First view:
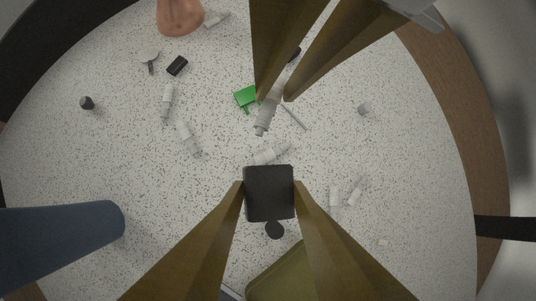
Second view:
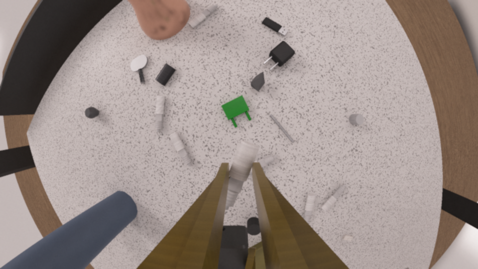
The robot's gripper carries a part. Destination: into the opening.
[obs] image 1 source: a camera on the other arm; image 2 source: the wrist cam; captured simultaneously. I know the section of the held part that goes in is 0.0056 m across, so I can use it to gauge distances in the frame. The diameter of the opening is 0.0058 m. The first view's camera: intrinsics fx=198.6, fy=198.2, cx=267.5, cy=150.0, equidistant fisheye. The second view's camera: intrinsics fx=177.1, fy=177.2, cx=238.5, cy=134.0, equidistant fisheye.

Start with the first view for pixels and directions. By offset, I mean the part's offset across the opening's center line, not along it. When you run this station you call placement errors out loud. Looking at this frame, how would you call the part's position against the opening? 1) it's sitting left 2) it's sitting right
2
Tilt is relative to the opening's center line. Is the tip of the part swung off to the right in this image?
No.
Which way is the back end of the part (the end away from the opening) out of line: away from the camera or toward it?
Away from the camera
